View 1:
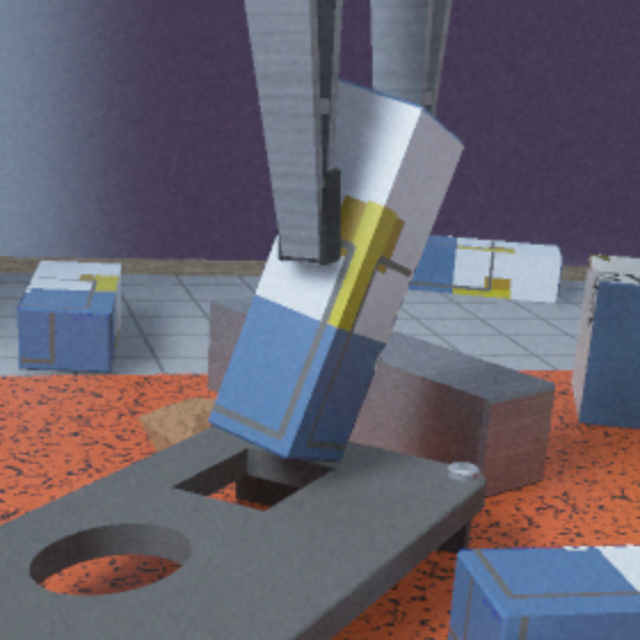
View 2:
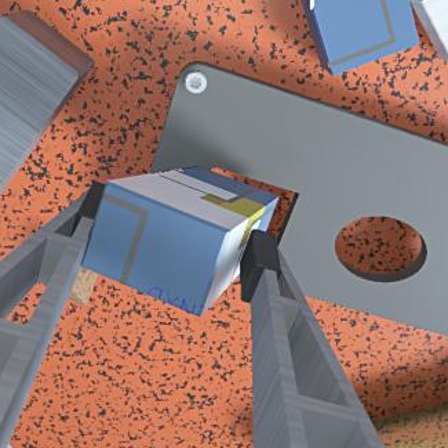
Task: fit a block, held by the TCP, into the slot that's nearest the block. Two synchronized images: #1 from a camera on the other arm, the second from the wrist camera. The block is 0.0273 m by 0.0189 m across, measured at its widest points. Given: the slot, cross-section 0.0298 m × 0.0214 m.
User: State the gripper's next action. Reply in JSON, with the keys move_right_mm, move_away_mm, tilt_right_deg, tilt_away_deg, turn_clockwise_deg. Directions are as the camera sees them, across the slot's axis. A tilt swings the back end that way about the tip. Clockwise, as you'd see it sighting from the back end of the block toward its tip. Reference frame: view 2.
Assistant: {"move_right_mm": 5.4, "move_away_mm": 3.2, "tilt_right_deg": 12, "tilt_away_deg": 17, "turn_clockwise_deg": 0}
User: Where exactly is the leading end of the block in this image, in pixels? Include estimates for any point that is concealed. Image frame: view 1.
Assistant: (275, 444)
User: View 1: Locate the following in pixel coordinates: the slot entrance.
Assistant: (255, 477)
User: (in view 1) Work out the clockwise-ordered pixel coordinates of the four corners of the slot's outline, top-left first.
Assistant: (170, 487), (247, 447), (335, 468), (264, 511)
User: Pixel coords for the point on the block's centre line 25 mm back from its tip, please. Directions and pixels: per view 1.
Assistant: (319, 330)
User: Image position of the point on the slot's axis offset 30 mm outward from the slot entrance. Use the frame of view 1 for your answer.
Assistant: (262, 334)
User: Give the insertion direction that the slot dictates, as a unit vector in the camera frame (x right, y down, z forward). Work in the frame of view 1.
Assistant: [-0.08, 0.93, 0.37]
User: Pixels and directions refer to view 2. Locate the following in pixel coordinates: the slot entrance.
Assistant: (245, 209)
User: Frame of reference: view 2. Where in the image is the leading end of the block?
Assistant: (228, 208)
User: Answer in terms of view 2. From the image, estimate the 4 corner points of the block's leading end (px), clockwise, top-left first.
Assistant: (200, 168), (276, 197), (257, 249), (182, 219)
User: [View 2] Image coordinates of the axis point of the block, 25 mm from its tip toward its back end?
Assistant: (209, 218)
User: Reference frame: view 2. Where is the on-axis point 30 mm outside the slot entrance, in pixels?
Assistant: (250, 250)
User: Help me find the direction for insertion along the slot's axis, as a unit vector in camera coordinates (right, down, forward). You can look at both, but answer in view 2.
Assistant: [-0.02, -0.38, 0.93]
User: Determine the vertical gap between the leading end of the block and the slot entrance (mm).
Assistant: 5.7
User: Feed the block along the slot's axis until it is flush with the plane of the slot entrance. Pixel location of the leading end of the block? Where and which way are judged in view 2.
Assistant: (228, 201)
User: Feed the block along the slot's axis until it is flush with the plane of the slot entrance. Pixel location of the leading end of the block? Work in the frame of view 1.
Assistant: (274, 469)
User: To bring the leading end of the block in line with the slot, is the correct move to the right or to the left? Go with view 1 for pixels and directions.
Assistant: left
